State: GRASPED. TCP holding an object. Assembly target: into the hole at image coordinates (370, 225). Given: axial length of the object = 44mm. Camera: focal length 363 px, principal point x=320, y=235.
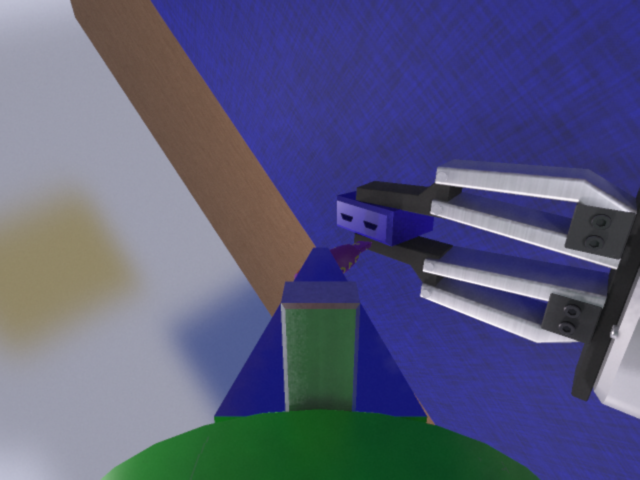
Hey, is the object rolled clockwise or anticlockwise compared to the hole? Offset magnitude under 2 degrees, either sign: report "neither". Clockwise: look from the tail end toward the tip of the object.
anticlockwise
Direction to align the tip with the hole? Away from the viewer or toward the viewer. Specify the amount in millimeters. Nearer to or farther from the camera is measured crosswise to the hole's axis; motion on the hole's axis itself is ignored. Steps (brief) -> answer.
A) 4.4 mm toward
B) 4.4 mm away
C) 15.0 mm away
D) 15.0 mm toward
Tip at x=365, y=243, hole at x=370, y=225
Gap along the axis ≈ 2.9 mm
Pushed straight in, it lands at x=369, y=242
Its miss has a component of 5.8 px away from the viewer
Scale that way ≈ 1.31 px/mm
Offset = 5.8 / 1.31 = 4.4 mm
=> A
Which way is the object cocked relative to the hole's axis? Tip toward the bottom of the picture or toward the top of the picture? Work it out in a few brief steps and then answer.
Tip at x=365, y=243
20 mm back along its center line: x=338, y=260
If it were straight, that would be at x=336, y=254
The difference has a component of 6.4 px toward the bottom of the picture
At about 2.04 px/mm, that's 6.4 / 2.04 = 3.1 mm
Its tail end leans asin(3.1 / 20) = 9° that way, so its tip points toward the top of the picture
=> up
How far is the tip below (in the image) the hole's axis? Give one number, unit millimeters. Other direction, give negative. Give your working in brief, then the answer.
Tip at x=365, y=243, hole at x=370, y=225
Gap along the axis ≈ 2.9 mm
Pushed straight in, it lands at x=369, y=242
Its miss has a component of 15.7 px toward the bottom of the picture
Scale that way ≈ 1.92 px/mm
Offset = 15.7 / 1.92 = 8.2 mm
=> 8.2
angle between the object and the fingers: 49 degrees
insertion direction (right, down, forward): [0.78, -0.24, 0.58]
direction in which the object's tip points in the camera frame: [0.74, -0.39, 0.55]
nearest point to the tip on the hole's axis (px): x=366, y=227
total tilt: 9 degrees
